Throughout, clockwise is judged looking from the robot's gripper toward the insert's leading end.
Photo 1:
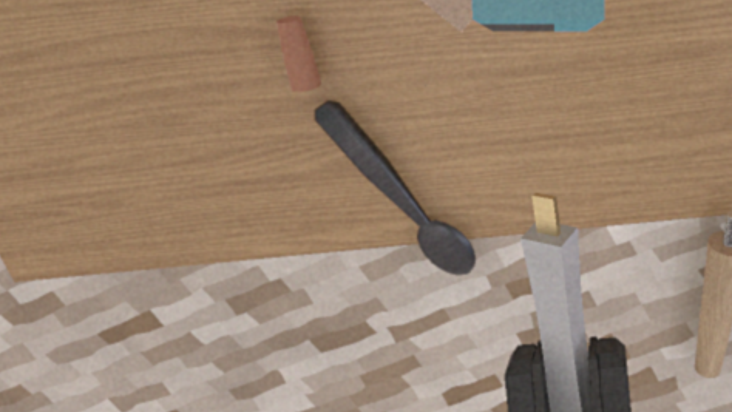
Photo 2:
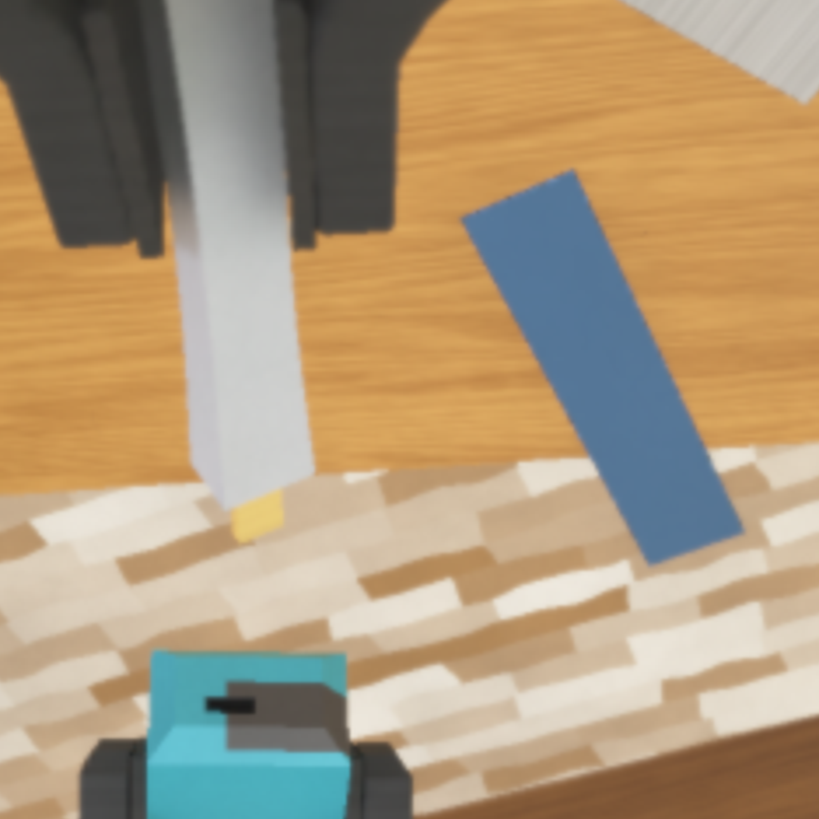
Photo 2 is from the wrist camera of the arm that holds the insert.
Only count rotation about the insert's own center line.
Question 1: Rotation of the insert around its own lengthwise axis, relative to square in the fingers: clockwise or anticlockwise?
anticlockwise
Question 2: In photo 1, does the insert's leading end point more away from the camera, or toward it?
toward
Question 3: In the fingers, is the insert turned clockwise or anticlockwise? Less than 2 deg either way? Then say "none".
anticlockwise
